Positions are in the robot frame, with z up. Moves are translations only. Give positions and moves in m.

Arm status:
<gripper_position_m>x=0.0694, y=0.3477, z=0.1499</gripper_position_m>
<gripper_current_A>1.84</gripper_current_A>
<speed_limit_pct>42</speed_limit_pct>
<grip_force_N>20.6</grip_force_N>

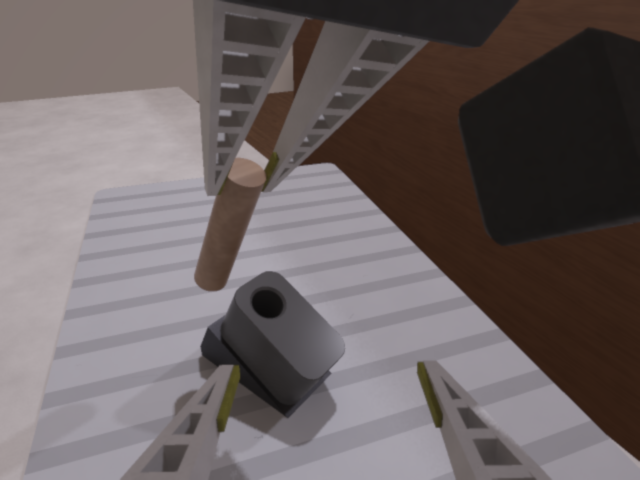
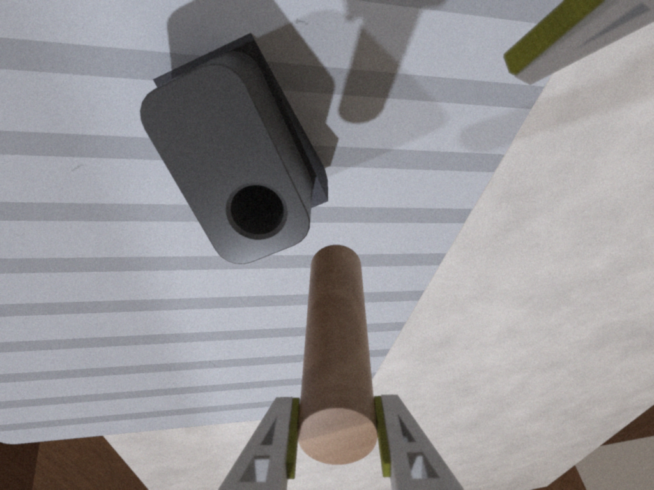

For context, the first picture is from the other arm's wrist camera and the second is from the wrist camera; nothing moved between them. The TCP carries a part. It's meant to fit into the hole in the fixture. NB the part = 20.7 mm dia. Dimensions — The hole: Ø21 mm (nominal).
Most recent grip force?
20.6 N
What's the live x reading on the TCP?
0.0694 m
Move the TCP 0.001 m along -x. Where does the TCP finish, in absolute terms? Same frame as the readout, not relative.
x=0.0684, y=0.3477, z=0.1499
